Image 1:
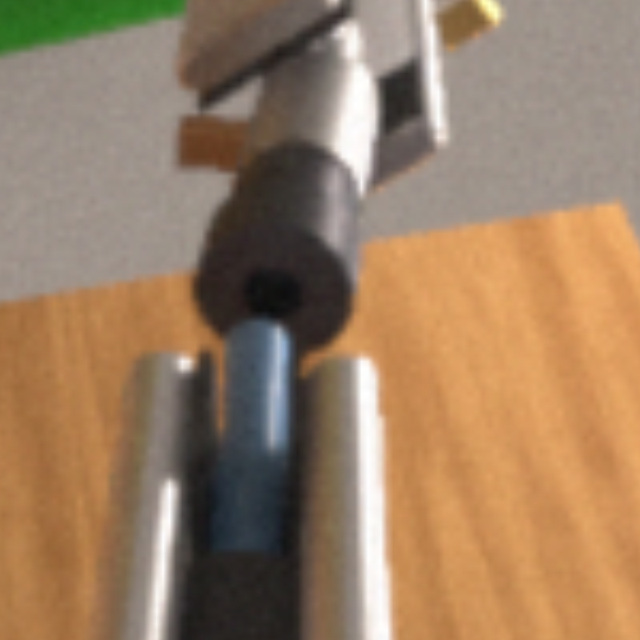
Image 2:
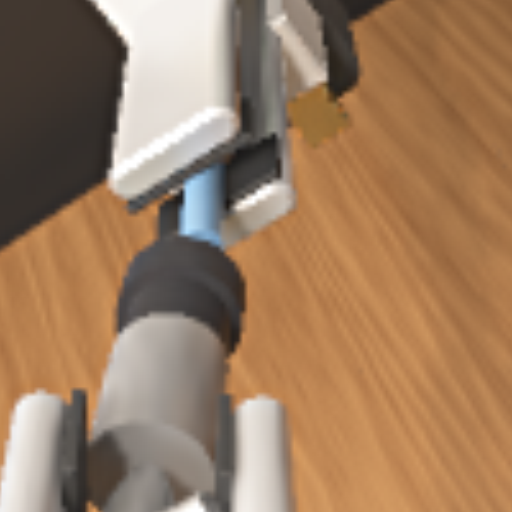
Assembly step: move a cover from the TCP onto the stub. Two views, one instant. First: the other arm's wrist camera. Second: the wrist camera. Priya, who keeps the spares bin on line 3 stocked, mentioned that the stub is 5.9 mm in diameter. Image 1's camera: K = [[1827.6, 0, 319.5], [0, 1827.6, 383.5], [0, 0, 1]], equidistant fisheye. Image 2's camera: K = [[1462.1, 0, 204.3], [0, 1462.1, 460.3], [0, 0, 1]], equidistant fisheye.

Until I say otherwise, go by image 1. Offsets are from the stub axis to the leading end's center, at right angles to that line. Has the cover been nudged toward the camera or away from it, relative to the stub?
Away from it

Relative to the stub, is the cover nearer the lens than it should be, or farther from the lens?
Farther

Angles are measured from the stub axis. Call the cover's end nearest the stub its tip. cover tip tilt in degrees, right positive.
-6

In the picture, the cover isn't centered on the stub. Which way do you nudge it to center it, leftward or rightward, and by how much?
Leftward, 1.4 mm

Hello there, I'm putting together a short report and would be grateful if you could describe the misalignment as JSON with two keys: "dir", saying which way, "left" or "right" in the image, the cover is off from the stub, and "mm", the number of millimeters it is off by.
{"dir": "right", "mm": 1.4}

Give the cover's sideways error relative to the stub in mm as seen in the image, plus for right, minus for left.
+1.4 mm
